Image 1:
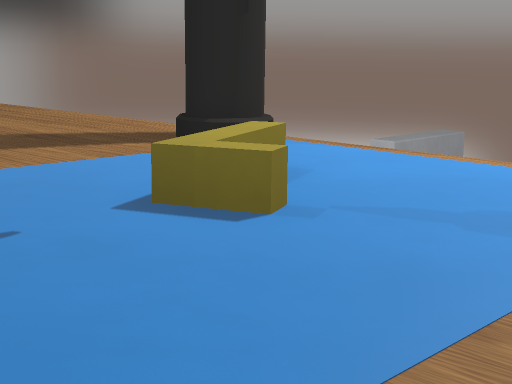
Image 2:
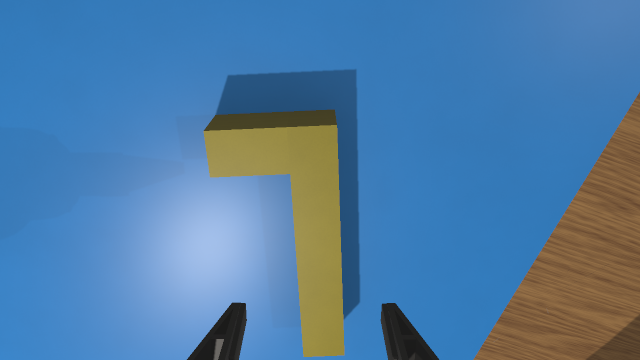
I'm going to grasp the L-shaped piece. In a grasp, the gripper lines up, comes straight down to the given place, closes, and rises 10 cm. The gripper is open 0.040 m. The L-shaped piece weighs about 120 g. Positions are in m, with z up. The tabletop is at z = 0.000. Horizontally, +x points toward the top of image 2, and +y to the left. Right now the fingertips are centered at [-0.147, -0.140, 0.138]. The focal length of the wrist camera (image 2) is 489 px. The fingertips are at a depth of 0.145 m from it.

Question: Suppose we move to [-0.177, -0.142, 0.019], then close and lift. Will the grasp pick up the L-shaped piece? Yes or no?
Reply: Yes

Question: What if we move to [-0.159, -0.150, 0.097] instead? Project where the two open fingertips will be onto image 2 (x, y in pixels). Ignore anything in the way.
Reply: [287, 269] and [391, 270]

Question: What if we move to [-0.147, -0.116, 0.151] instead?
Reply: [152, 343] and [300, 343]

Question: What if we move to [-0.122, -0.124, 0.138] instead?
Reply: [185, 237] and [329, 238]

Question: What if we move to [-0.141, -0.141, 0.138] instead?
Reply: [249, 294] and [386, 295]

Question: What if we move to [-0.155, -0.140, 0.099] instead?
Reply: [261, 263] and [367, 264]

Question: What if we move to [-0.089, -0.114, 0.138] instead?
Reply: [128, 121] and [288, 122]

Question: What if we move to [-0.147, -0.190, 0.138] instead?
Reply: [415, 310] and [549, 310]

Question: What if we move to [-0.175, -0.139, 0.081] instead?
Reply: [265, 281] and [359, 281]
